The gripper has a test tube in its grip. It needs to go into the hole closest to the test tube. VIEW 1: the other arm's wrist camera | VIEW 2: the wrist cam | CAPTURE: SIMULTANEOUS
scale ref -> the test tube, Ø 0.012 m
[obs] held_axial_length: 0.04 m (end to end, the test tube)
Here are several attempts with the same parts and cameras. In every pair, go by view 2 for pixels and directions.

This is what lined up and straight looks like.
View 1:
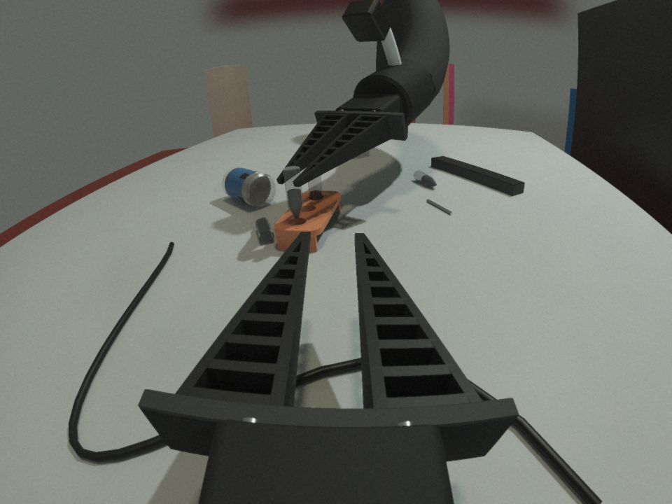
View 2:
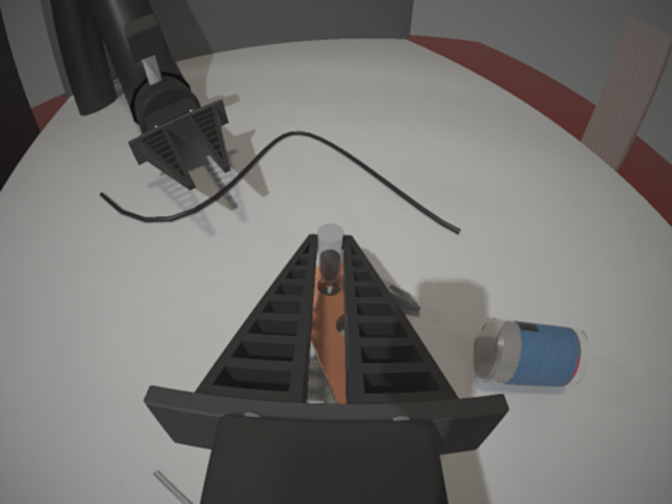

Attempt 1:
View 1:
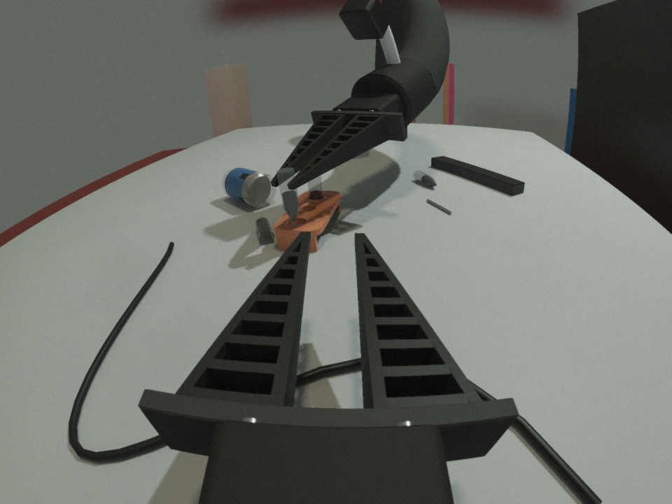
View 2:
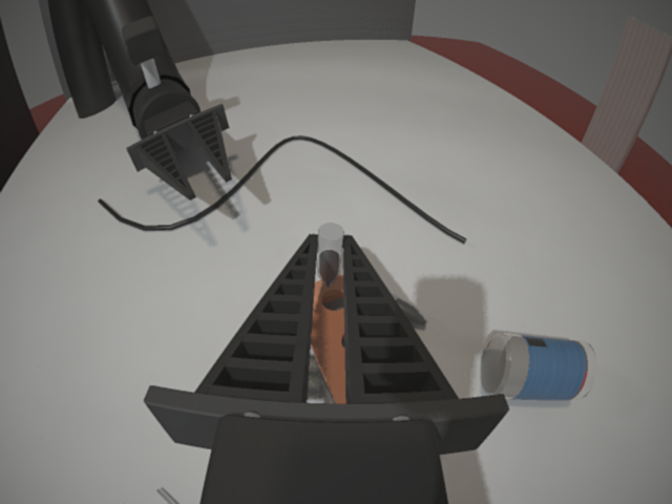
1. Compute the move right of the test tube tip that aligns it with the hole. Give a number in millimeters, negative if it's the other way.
3.8

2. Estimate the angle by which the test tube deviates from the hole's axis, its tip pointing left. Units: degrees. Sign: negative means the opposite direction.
1

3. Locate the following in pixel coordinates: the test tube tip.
(327, 285)

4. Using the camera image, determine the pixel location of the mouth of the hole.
(334, 300)
